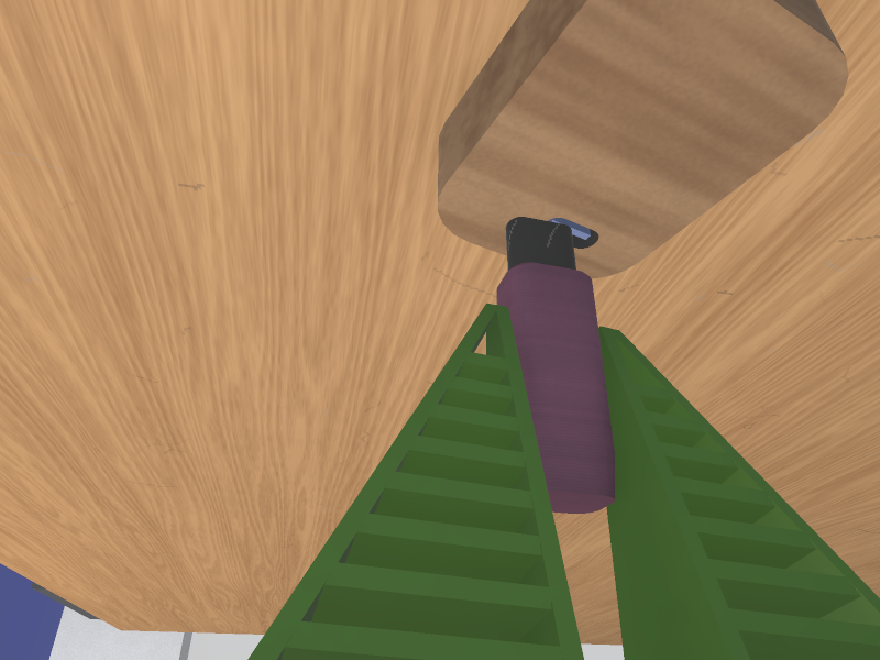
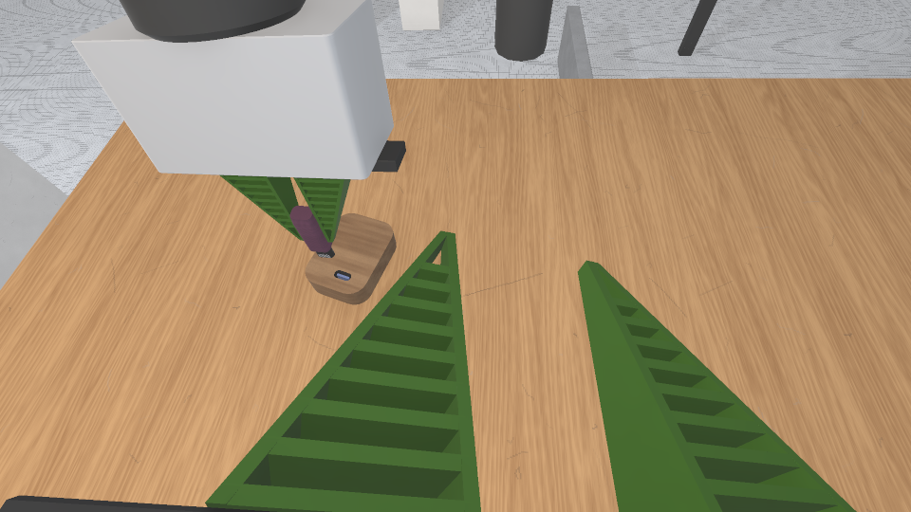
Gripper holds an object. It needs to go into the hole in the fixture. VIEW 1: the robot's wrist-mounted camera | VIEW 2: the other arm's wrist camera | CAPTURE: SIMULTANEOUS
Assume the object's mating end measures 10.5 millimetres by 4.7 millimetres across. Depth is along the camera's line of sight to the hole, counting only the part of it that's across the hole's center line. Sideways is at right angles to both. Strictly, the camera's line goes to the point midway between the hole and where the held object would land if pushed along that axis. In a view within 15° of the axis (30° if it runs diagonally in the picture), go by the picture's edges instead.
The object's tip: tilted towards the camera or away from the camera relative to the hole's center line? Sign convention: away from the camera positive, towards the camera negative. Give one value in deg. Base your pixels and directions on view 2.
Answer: 1
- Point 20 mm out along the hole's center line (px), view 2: (333, 258)
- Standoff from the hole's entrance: 8.6 mm
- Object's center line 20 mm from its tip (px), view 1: (548, 341)

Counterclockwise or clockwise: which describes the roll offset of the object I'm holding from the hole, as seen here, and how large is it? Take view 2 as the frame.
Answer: Counterclockwise, 14°.

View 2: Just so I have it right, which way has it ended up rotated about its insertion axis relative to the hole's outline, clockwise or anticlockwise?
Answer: Anticlockwise
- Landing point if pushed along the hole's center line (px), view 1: (534, 188)
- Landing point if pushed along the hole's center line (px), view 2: (330, 261)
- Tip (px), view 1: (538, 228)

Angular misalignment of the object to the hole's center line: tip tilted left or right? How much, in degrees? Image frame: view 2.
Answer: 1° right
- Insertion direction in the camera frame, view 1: [0.01, -0.85, 0.53]
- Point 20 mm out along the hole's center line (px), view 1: (582, 329)

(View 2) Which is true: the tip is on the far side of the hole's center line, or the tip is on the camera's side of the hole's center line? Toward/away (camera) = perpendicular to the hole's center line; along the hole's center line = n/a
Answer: Far side

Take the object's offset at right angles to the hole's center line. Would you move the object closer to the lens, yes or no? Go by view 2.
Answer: Yes
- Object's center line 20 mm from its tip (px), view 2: (315, 236)
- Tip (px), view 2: (326, 254)
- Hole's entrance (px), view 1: (570, 233)

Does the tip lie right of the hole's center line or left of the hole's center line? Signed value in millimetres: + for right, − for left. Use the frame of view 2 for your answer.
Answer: -2.4

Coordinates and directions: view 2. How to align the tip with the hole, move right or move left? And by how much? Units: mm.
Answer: 2.4 mm right
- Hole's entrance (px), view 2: (342, 275)
